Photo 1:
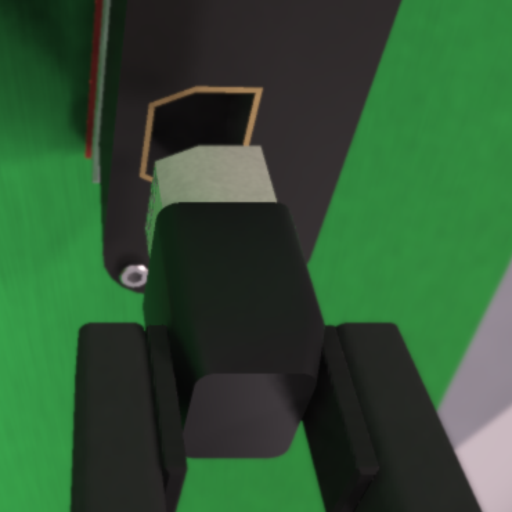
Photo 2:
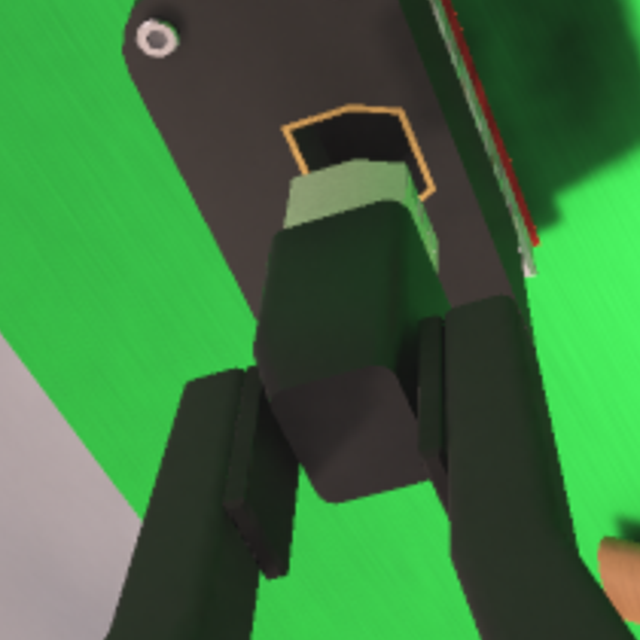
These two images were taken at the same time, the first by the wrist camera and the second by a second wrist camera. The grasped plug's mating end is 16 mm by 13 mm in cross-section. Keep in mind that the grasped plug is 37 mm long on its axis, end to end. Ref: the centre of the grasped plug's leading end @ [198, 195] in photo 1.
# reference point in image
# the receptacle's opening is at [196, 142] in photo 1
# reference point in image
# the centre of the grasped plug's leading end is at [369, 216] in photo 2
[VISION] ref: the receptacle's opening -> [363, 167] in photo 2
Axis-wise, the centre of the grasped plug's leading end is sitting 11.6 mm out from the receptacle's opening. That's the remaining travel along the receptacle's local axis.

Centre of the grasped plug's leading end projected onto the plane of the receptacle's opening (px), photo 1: [190, 142]
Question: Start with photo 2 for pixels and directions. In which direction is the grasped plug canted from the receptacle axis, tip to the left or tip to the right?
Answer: Right
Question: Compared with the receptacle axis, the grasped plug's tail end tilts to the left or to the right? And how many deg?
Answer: 2 degrees left
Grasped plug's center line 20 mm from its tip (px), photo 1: [220, 303]
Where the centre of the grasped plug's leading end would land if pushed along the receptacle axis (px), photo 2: [369, 165]
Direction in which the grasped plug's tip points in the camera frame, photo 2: [0.00, -0.50, 0.87]
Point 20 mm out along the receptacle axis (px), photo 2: [362, 260]
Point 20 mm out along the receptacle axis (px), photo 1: [211, 237]
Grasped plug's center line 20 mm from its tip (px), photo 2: [362, 324]
